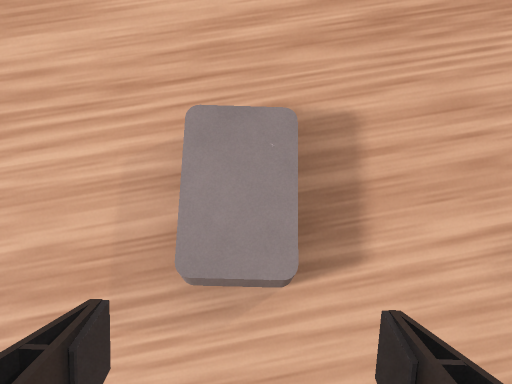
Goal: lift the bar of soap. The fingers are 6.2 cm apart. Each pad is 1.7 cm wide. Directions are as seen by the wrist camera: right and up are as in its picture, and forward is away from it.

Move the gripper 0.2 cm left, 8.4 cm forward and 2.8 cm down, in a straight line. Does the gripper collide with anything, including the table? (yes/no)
no

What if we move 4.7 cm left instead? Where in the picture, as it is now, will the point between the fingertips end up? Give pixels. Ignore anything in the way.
(39, 339)

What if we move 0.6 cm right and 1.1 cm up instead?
(271, 291)
